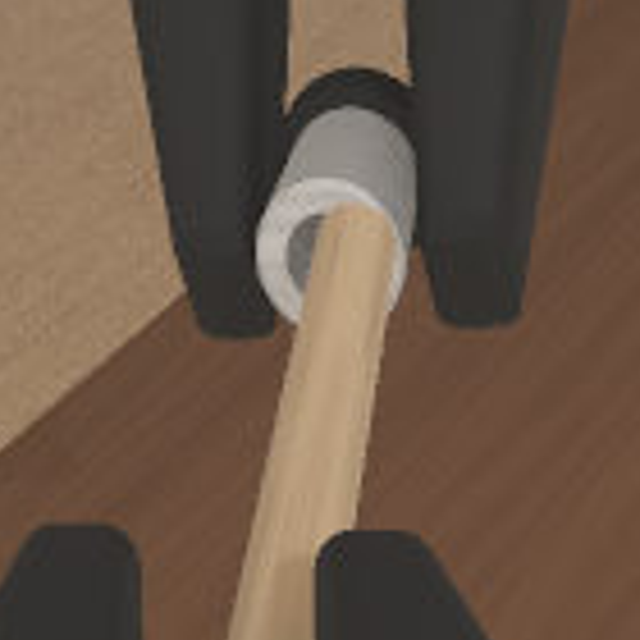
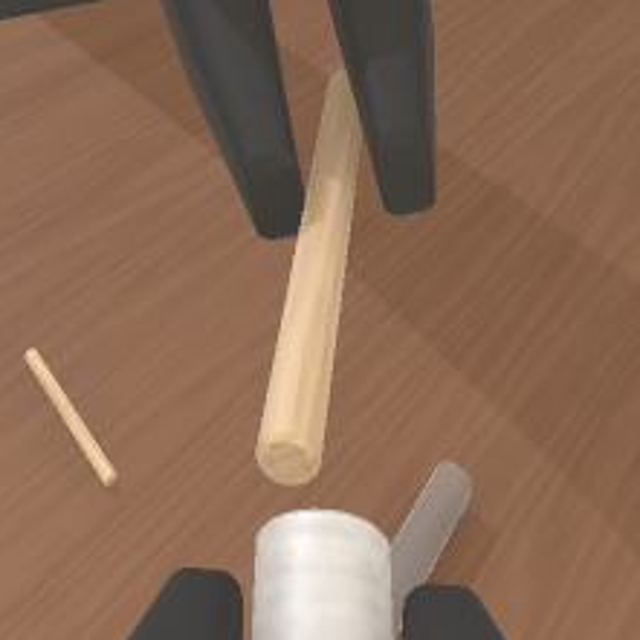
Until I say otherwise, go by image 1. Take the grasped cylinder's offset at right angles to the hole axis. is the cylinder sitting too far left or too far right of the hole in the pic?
too far right
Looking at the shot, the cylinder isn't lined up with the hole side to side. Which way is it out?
Right
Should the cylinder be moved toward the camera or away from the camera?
away from the camera
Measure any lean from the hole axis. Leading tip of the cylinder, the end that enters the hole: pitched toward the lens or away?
Toward the lens
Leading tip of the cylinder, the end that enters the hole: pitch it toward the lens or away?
Away
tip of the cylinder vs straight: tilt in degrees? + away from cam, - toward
-21°
